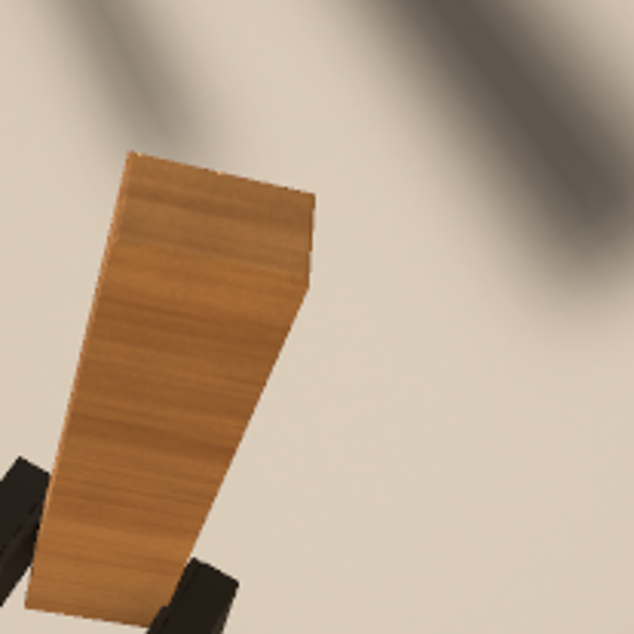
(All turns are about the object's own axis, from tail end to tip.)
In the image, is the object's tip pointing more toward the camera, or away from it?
Toward
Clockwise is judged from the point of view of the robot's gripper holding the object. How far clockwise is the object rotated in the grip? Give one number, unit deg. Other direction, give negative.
22
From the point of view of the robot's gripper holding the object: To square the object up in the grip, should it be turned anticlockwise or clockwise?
Anticlockwise
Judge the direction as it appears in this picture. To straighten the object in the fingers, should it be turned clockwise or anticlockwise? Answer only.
Clockwise
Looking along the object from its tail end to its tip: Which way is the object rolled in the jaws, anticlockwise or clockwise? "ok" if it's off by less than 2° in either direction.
Clockwise
